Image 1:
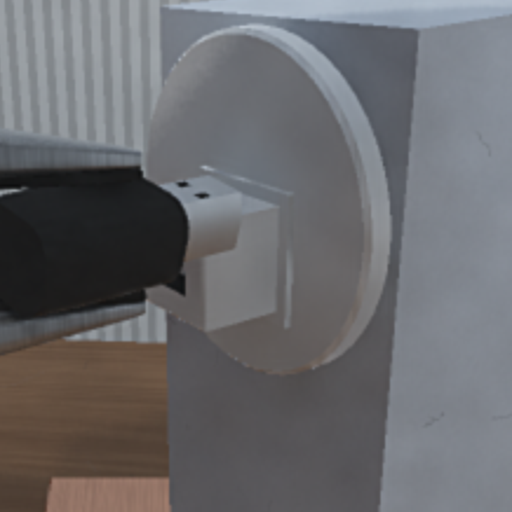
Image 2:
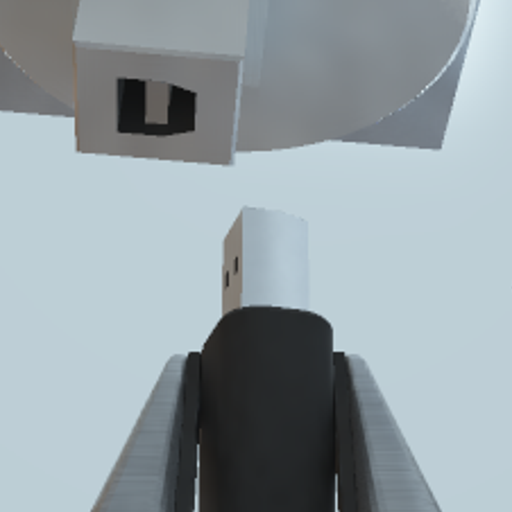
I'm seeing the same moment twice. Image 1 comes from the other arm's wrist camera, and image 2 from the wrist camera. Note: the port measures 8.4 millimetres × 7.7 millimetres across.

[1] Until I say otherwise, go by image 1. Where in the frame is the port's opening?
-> [168, 263]

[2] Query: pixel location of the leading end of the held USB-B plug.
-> [220, 209]

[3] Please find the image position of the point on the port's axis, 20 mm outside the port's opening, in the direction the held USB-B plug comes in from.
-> [46, 294]

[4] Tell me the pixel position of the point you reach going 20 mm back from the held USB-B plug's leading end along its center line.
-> [96, 237]

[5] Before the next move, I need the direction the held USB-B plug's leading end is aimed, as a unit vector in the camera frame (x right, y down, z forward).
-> [0.82, -0.23, 0.53]

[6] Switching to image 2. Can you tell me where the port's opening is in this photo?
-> [156, 109]

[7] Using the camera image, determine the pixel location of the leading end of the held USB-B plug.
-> [266, 226]

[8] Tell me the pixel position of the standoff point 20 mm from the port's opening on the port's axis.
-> [133, 281]

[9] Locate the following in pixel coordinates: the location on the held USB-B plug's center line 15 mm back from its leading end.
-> [266, 362]

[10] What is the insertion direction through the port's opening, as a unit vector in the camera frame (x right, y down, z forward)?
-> [0.05, -0.75, 0.66]

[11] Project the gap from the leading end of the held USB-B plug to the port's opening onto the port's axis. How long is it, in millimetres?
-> 2.1 mm

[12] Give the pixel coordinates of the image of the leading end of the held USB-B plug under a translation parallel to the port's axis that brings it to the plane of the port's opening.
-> [267, 210]

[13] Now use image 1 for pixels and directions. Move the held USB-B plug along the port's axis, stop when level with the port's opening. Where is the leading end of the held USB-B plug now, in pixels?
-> [233, 206]

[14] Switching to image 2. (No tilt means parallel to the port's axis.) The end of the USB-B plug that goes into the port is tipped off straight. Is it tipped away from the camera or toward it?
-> toward

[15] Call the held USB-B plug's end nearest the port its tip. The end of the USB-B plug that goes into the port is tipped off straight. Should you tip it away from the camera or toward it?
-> away

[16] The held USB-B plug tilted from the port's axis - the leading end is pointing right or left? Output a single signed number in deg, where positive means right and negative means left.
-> -4

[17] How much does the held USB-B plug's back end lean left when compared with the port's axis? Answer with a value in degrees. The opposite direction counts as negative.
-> -4

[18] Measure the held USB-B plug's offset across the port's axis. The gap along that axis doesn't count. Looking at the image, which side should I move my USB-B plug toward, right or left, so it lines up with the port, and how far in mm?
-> Left, 12.2 mm

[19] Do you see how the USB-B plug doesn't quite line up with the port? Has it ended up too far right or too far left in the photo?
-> It's ended up too far right.

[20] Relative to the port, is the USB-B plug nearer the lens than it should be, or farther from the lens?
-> Farther

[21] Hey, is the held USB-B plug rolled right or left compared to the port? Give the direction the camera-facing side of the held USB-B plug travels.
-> right
